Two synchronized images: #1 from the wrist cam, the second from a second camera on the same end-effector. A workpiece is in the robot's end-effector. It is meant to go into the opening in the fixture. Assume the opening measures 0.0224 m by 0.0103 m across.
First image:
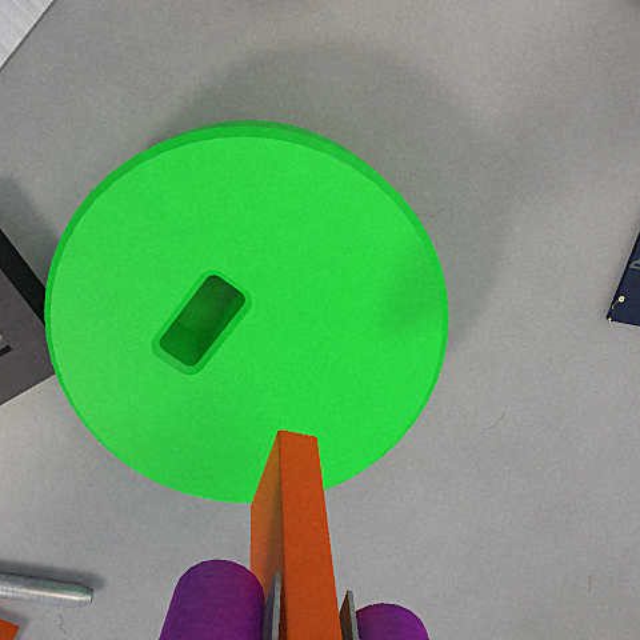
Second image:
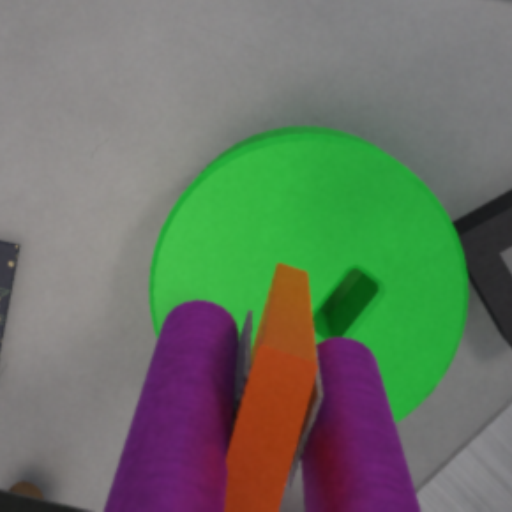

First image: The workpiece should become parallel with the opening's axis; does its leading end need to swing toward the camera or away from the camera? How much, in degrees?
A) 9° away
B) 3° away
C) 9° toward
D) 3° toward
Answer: A
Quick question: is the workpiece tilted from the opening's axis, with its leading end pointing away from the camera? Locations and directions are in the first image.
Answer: No
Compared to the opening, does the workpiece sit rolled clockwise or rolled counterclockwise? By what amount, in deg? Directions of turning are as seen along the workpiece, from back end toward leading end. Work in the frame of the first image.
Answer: Counterclockwise, 22°
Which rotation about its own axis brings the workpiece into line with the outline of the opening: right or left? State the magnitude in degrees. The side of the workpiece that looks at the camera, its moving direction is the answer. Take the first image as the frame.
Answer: Right, 22°
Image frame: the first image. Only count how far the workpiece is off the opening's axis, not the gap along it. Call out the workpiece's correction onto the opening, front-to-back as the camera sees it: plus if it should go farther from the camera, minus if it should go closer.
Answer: -12.1 mm
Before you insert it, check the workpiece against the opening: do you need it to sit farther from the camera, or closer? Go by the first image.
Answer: Closer
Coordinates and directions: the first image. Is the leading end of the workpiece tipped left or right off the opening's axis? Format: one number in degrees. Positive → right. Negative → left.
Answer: -3
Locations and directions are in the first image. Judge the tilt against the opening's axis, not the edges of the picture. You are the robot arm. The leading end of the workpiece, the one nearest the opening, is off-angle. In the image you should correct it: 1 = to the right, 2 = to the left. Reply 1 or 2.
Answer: 1
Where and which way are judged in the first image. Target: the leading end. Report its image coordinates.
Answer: (283, 473)
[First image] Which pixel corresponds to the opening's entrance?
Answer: (201, 324)
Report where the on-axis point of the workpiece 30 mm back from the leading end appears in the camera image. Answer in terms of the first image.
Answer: (290, 625)
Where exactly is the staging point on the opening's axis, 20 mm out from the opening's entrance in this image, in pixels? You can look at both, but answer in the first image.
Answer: (189, 360)
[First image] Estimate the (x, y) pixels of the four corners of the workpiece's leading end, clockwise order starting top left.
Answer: (278, 428), (318, 436), (287, 514), (249, 507)
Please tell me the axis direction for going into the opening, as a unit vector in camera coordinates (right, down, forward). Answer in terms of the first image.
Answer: [-0.03, -0.35, 0.94]
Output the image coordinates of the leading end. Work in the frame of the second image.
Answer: (280, 310)
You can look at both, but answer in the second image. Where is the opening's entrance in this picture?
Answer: (344, 308)
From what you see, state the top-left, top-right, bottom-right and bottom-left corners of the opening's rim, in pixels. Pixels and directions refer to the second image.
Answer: (354, 267), (383, 289), (334, 349), (306, 327)
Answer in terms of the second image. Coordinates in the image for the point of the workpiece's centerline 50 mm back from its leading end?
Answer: (268, 412)
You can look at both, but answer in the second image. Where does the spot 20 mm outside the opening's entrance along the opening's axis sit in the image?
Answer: (353, 342)
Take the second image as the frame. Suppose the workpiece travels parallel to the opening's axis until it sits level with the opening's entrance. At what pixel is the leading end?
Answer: (281, 255)
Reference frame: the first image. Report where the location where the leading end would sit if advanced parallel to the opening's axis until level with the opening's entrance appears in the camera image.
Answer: (282, 383)
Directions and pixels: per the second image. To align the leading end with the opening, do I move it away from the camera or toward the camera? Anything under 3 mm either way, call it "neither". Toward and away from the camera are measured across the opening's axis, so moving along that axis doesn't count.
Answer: Away
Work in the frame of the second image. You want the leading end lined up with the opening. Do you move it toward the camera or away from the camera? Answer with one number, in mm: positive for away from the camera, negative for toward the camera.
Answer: 17.7
